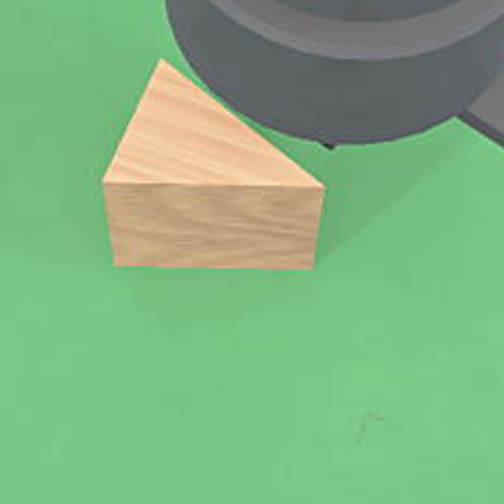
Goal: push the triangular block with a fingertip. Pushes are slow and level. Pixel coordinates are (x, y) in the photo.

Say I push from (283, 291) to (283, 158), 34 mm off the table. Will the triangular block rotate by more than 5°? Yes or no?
Yes
